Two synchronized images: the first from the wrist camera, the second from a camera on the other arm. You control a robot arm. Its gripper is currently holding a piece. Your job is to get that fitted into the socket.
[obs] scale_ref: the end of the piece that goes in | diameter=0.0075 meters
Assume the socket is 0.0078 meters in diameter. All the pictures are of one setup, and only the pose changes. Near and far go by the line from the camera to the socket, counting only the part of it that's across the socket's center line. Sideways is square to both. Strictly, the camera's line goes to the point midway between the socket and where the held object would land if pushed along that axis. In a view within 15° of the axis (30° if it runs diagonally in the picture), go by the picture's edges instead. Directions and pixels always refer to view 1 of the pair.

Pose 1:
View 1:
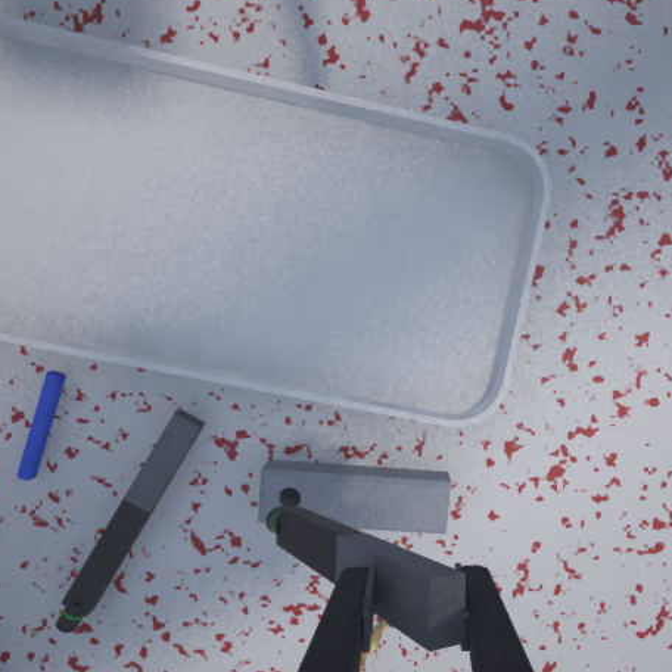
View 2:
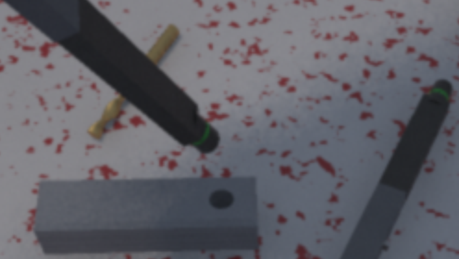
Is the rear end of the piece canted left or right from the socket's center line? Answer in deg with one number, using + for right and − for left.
18

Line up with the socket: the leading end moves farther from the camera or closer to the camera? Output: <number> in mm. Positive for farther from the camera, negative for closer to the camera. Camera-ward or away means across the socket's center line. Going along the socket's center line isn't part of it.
4.2

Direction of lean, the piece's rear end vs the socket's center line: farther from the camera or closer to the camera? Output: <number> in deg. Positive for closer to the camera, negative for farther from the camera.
25
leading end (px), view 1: (277, 519)
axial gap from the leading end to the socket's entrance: 27.5 mm

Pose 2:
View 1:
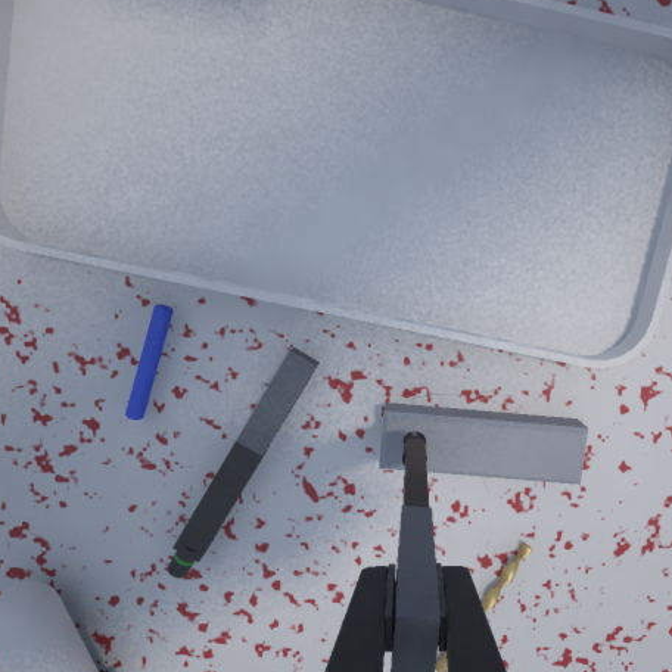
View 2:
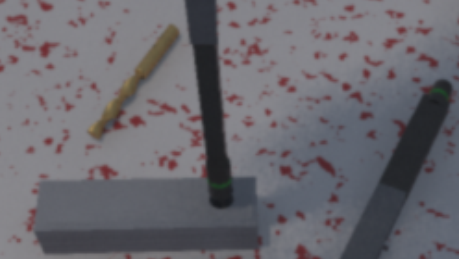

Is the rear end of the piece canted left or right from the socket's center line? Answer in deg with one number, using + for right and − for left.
0

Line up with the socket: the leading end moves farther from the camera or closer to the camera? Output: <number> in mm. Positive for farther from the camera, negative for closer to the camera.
0.0

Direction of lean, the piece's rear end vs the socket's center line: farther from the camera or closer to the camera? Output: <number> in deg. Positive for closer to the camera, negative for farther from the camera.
0
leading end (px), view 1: (414, 446)
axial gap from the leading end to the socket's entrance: 3.5 mm

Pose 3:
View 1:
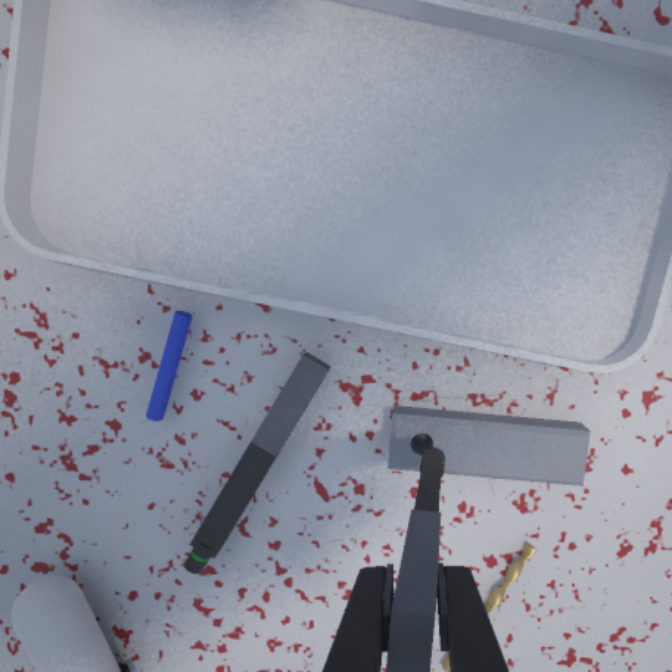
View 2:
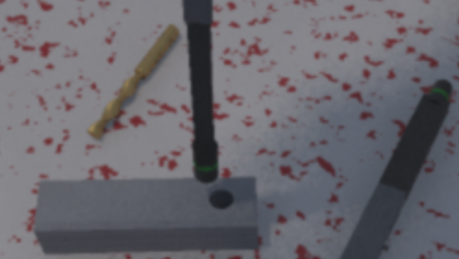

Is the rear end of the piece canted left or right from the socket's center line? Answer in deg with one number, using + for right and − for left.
-3

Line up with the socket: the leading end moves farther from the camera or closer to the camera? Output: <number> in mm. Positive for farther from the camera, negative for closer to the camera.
-1.6

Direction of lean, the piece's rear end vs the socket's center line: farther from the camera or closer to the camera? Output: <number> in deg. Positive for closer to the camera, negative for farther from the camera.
2
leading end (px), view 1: (433, 458)
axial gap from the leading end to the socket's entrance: 9.7 mm
